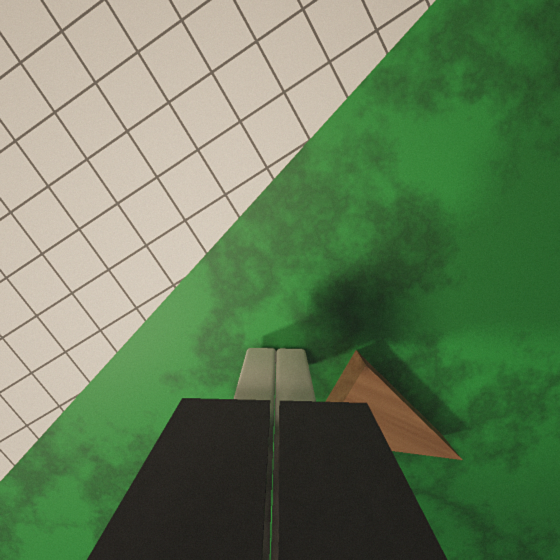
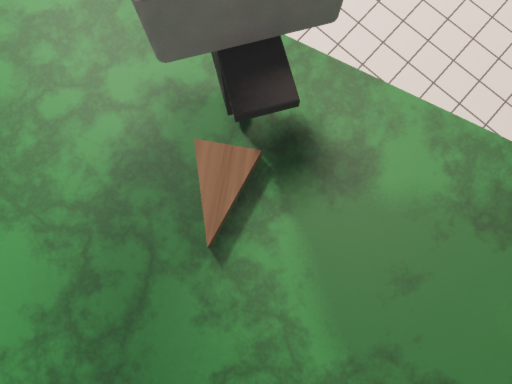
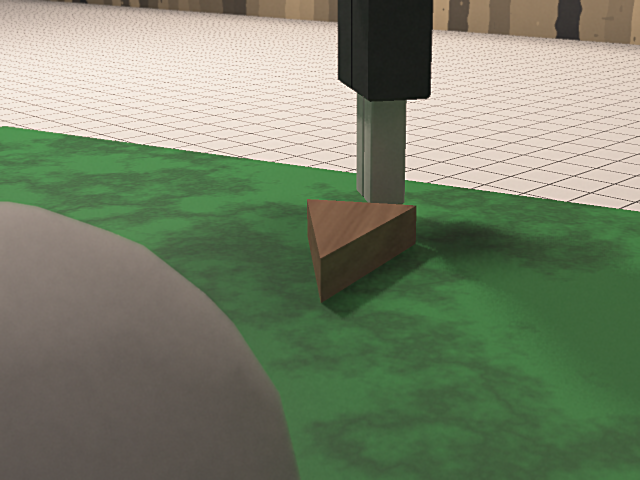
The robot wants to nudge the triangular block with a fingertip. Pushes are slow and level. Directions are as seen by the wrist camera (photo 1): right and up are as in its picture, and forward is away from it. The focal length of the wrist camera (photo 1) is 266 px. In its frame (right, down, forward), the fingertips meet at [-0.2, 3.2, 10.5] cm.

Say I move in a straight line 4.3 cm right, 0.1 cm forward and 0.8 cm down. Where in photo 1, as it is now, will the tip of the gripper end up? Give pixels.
[383, 379]

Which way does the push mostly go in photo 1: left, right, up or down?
right

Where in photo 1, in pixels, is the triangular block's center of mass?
[377, 412]

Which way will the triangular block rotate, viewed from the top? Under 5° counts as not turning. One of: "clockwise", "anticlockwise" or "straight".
clockwise
